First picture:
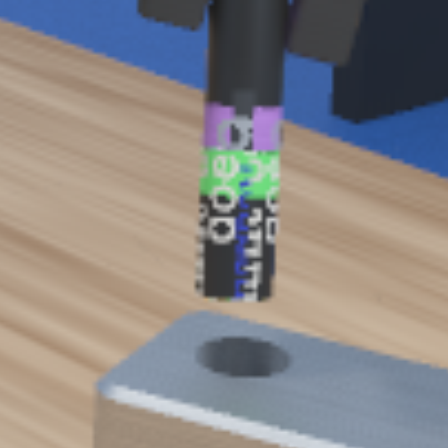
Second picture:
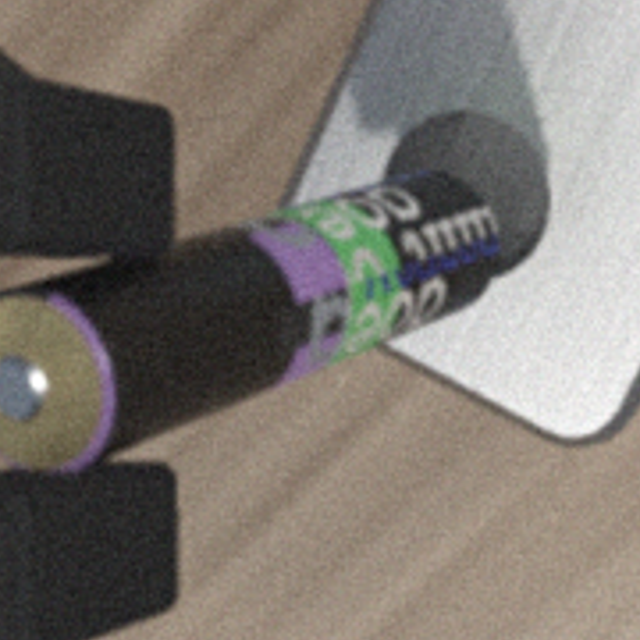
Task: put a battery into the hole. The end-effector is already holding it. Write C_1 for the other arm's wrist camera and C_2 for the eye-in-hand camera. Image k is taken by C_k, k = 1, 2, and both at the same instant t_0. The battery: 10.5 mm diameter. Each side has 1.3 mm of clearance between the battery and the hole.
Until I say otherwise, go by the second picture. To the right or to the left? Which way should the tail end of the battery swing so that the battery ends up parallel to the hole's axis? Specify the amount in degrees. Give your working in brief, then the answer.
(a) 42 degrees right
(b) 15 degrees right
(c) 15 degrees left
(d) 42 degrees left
Tip at (436, 242)
30 mm back along its center line: (186, 329)
If it were straight, that would be at (302, 332)
The difference has a component of 122.6 px to the left
At about 16.23 px/mm, that's 122.6 / 16.23 = 7.6 mm
Its tail end leans asin(7.6 / 30) = 15° that way, so its tip points to the right
=> b
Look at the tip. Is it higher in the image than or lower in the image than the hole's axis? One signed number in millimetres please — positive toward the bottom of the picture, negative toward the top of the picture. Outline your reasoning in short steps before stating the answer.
Tip at (436, 242), hole at (465, 197)
Gap along the axis ≈ 8.6 mm
Pushed straight in, it lands at (466, 222)
Its miss has a component of 24.4 px toward the bottom of the picture
Scale that way ≈ 13.15 px/mm
Offset = 24.4 / 13.15 = 1.9 mm
=> 1.9
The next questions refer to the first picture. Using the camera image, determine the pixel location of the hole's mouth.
(242, 357)
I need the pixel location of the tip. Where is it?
(233, 297)
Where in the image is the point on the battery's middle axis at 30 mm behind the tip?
(245, 73)
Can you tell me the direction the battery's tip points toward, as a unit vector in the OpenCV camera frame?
[-0.05, 1.00, 0.00]
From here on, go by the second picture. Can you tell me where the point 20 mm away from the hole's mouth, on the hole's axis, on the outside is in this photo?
(390, 244)
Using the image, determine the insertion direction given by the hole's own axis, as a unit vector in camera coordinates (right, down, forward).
[0.24, -0.19, 0.95]
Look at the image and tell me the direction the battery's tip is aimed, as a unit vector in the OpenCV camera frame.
[0.47, -0.19, 0.86]
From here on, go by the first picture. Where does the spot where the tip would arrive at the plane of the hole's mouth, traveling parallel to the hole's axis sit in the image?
(229, 356)
